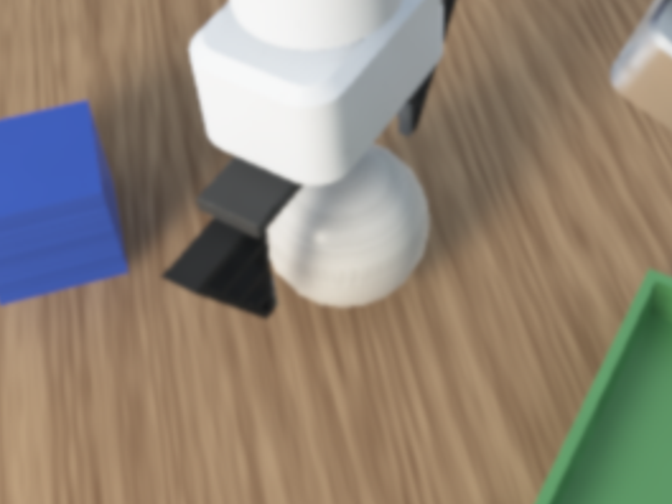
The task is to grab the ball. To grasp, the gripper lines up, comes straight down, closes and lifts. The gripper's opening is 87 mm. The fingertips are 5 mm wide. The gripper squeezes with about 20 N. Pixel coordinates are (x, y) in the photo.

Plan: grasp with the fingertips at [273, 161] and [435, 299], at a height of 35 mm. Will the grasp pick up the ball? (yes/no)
yes
